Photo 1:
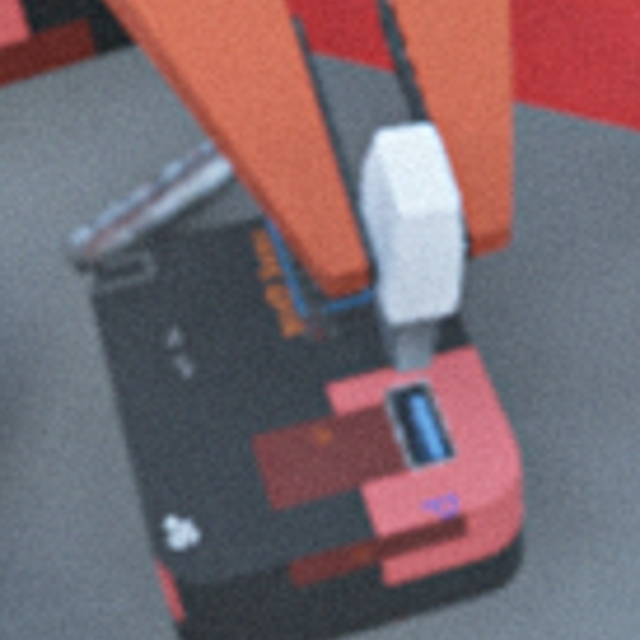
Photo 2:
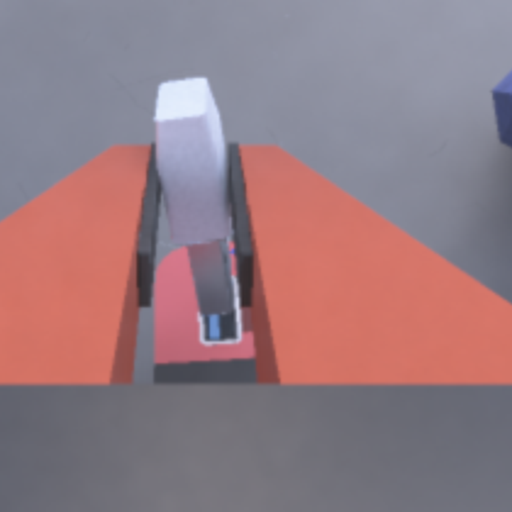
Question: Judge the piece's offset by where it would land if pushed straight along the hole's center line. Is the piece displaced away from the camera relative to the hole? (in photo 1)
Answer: Yes
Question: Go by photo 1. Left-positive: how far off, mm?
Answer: 1 mm
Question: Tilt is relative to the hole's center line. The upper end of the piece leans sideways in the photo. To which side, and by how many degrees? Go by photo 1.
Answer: Right, 7.5°
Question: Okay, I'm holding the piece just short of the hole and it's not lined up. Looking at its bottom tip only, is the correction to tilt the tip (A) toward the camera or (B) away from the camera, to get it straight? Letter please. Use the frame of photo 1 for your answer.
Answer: A
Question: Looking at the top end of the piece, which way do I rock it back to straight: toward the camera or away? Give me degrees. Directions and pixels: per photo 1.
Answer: Away from the camera, 7.8°
